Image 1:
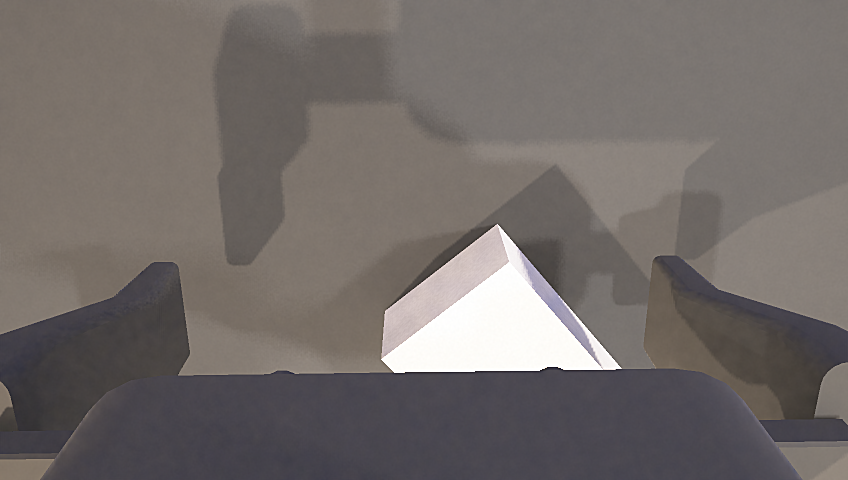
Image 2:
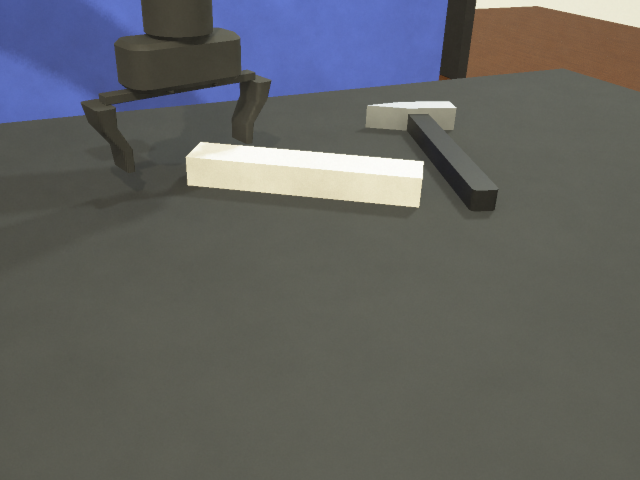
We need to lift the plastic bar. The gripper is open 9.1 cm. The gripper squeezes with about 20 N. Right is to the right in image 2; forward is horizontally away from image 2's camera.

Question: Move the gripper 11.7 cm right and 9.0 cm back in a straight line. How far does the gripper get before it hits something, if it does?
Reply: About 1.9 cm
